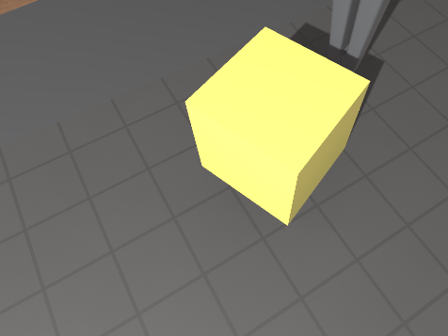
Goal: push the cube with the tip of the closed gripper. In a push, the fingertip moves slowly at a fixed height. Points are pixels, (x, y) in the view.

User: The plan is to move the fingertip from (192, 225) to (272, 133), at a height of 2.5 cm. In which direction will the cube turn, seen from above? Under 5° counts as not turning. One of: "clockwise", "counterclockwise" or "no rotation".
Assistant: no rotation
